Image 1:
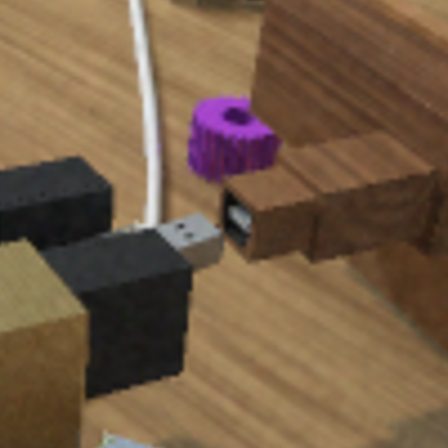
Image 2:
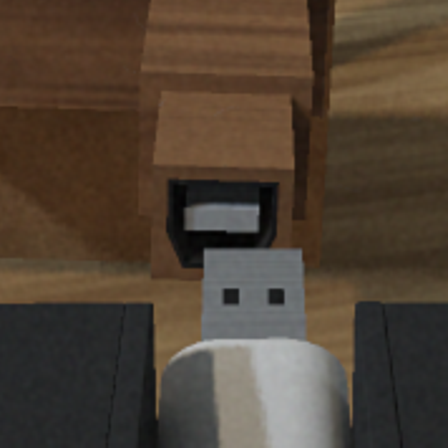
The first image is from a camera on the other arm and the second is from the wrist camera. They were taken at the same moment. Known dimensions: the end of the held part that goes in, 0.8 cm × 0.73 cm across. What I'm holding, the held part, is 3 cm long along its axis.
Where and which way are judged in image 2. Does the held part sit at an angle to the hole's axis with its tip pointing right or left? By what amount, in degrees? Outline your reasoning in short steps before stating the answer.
Tip at [253, 280]
10 mm back along its center line: [253, 373]
If it were straight, that would be at [253, 359]
The difference has a component of 0.8 px right
At about 12.98 px/mm, that's 0.8 / 12.98 = 0.1 mm
Its tail end leans asin(0.1 / 10) = 1° that way, so its tip points left
Final answer: left, 1°
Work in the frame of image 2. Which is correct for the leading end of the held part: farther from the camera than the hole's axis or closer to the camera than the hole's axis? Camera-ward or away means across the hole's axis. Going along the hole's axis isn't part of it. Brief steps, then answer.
Image 2: tip at [253, 280], hole at [221, 225]
Image 1: tip at [212, 238], hole at [236, 220]
Let g be the gap along the axis, d the offset away from image 2's camera, and s the offset to the right in image 2
s ≈ 2.8 mm
In image 2 it looks 4.4 mm out along the axis: 0.55 g + 0.84 d - 0.02 s = 4.4
In image 1 it looks 5.0 mm out along the axis: 0.86 g + 0.3 d - 0.41 s = 5.0
Solving: g = 6.9 mm, d = 0.8 mm
Final answer: farther
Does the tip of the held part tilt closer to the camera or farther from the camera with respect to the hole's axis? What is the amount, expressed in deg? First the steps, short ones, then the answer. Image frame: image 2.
Tip at [253, 280]
10 mm back along its center line: [253, 373]
If it were straight, that would be at [253, 359]
The difference has a component of 14.6 px farther from the camera
At about 10.86 px/mm, that's 14.6 / 10.86 = 1.3 mm
Its tail end leans asin(1.3 / 10) = 7° that way, so its tip points closer to the camera
Final answer: closer, 7°
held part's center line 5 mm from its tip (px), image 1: [188, 247]
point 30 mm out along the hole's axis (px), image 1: [91, 252]
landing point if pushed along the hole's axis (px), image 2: [253, 234]
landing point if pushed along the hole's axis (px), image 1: [243, 231]
